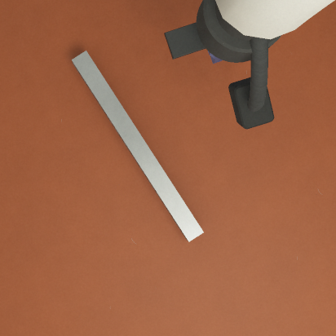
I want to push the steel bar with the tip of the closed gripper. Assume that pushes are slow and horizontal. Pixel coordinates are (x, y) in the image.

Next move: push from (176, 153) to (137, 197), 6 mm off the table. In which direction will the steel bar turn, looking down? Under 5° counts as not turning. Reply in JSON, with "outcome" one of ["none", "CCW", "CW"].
{"outcome": "CW"}
